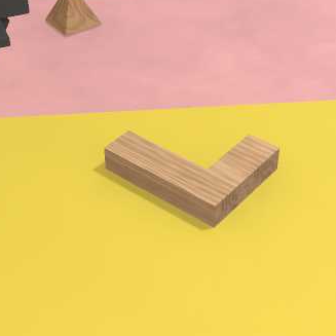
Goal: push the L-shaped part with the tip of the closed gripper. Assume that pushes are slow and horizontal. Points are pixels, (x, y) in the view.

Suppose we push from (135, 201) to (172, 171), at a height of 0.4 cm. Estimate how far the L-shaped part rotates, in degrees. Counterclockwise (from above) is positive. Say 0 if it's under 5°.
-28
